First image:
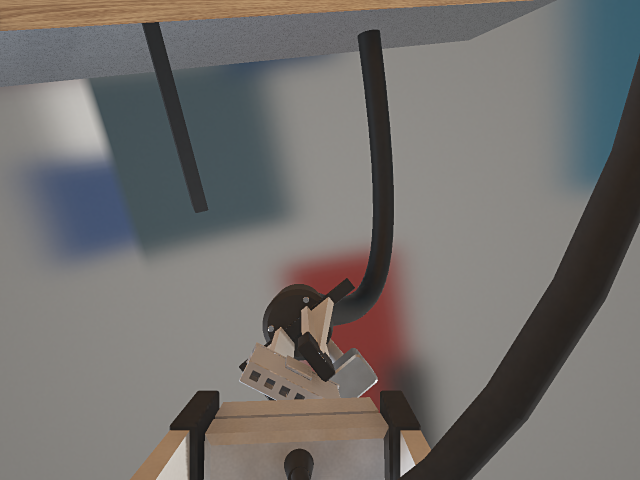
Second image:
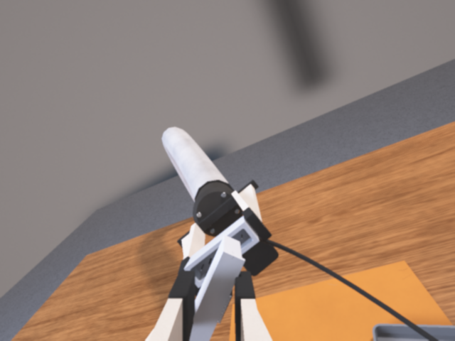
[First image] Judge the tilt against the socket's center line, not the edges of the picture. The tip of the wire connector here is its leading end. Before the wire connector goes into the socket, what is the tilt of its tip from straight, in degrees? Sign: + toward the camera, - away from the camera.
-2.9°
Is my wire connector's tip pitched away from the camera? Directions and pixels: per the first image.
Yes.
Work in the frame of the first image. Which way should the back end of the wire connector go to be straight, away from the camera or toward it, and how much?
Away from the camera, 2.9 degrees.
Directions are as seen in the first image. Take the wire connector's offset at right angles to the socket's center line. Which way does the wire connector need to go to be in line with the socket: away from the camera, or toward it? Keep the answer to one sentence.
It needs to go away from the camera.
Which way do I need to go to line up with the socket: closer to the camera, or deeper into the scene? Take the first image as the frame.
Deeper into the scene.
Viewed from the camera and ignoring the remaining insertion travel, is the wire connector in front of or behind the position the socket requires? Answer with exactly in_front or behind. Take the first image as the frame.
in_front
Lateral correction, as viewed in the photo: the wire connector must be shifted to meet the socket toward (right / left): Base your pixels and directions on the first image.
Right
